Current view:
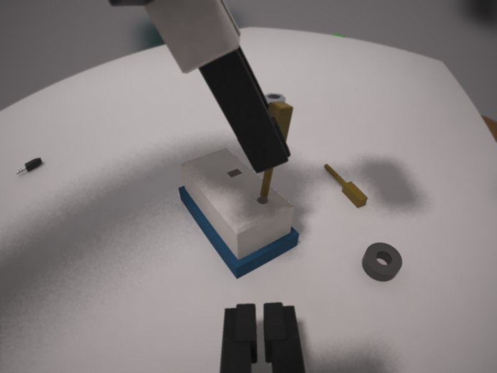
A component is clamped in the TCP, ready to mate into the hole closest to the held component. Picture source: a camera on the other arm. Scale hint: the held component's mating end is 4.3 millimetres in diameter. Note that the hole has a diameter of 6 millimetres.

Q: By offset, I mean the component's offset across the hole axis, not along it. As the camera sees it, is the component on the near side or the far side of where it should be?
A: the far side
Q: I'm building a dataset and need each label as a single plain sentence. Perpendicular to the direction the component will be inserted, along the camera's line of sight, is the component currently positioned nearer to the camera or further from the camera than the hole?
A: It is positioned further from the camera.
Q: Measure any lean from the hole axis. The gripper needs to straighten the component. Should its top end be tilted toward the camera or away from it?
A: toward
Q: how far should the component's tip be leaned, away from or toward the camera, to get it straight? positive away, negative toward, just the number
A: +3°
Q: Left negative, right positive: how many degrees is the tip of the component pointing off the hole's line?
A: -7°
